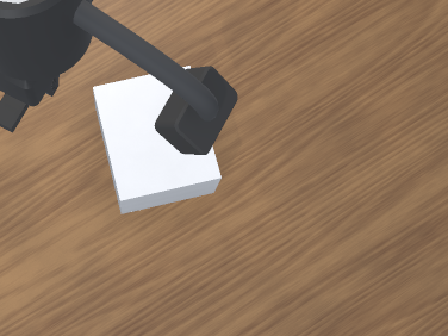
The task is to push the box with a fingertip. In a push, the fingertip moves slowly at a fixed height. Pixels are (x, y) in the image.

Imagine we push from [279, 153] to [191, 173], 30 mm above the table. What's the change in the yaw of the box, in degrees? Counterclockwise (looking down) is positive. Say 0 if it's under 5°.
-17
